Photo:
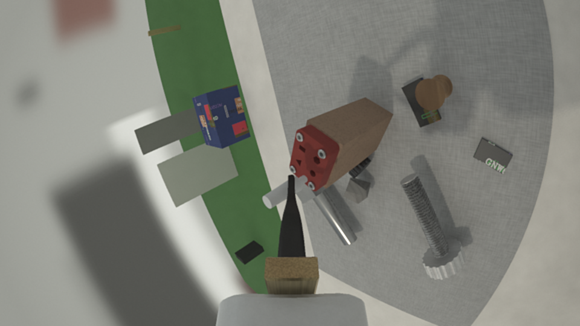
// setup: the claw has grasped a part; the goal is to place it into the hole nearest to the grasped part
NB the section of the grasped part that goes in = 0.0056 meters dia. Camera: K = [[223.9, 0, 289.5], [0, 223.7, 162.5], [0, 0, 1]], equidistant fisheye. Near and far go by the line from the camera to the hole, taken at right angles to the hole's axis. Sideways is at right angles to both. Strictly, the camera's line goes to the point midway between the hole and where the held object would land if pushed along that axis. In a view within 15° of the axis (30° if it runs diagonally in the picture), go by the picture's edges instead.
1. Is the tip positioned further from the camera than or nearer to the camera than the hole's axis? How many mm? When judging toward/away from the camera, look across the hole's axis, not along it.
0 mm
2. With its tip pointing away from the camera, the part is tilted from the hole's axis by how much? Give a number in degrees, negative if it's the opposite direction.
0
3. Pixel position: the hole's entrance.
(312, 173)
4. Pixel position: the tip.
(304, 178)
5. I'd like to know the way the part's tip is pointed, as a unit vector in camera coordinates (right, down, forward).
[0.72, -0.40, 0.56]
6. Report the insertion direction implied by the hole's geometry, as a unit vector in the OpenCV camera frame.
[0.72, -0.40, 0.56]
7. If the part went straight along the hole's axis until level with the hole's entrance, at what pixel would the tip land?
(312, 173)
